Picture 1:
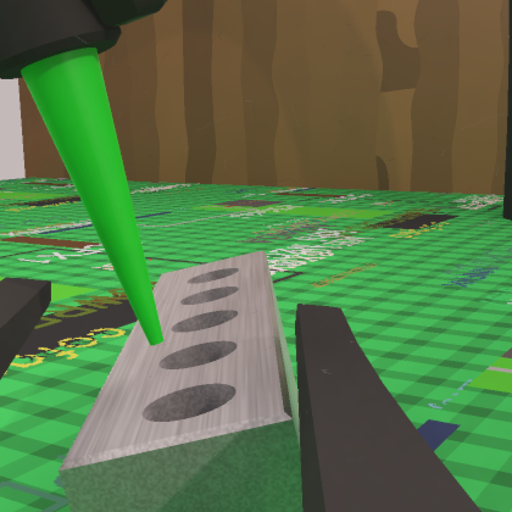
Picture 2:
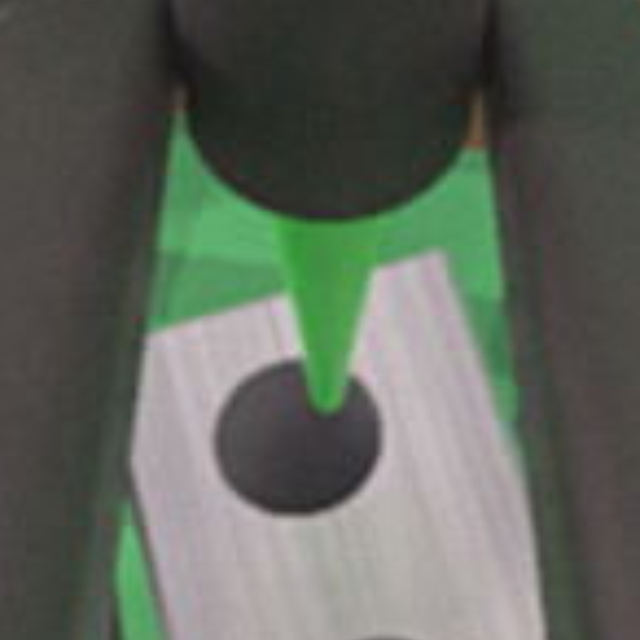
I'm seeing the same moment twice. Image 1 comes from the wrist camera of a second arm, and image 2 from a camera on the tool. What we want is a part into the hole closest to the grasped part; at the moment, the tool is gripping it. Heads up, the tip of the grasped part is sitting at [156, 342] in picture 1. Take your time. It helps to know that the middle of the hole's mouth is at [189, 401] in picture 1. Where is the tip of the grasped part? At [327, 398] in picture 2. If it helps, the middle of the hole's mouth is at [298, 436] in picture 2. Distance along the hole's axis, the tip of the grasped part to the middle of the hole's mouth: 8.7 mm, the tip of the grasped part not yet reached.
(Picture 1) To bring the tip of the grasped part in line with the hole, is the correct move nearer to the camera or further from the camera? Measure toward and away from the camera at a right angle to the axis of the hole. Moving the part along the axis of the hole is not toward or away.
Nearer

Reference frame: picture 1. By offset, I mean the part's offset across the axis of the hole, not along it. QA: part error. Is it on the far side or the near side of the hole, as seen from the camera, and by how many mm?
Far side, 2.3 mm

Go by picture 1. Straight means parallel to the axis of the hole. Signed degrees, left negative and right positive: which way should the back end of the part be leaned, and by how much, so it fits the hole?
+4°

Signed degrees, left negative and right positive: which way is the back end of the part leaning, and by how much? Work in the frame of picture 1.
-4°

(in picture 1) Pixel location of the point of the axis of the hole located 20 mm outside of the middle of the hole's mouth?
[152, 262]

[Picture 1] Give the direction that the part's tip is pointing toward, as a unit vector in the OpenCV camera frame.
[0.30, 0.93, 0.21]

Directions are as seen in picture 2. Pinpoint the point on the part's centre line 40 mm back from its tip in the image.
[329, 97]

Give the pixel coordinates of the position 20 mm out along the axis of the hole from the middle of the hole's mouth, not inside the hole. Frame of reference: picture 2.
[275, 313]

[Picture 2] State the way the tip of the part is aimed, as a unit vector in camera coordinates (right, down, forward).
[-0.03, 0.61, 0.79]

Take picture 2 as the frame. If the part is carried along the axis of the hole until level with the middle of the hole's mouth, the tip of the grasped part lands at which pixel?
[336, 448]

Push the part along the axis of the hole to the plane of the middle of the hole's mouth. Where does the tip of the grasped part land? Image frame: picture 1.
[172, 401]

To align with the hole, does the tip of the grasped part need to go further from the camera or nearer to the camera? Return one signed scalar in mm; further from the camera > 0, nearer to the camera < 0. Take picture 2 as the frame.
+1.6

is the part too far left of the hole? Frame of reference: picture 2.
no

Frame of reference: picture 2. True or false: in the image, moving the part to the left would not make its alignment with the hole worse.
True
